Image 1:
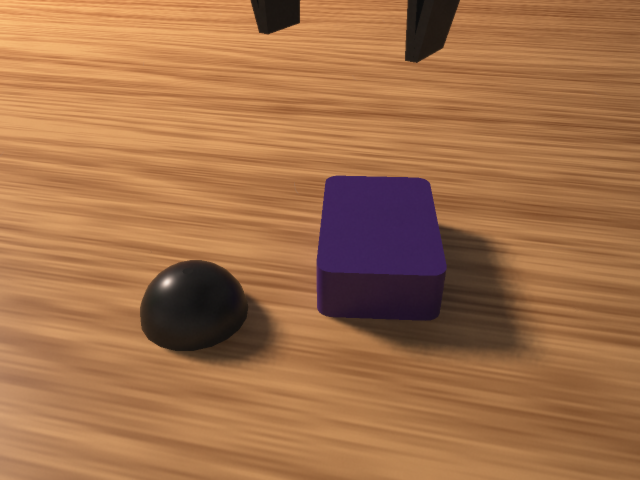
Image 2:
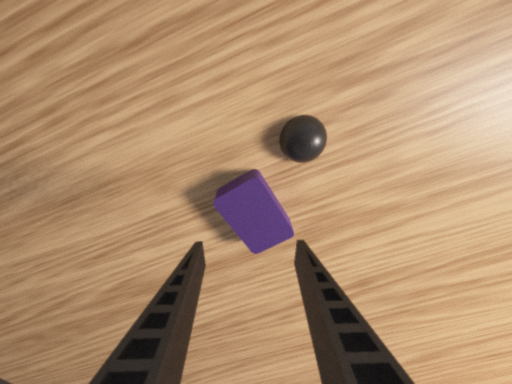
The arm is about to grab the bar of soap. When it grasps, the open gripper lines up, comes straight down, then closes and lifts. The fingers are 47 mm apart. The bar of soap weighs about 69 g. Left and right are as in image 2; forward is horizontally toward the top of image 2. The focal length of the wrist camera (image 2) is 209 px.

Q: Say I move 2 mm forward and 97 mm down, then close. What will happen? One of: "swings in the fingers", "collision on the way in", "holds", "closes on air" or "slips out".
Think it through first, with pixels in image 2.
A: Open fingertips: (224, 176) and (275, 176)
Their height above the table: 11 mm
Way in: clear.
The fingers overlap it by 12 mm from their tips.
They meet a corner or a slope.
That's too steep for friction to hold.
Answer: slips out
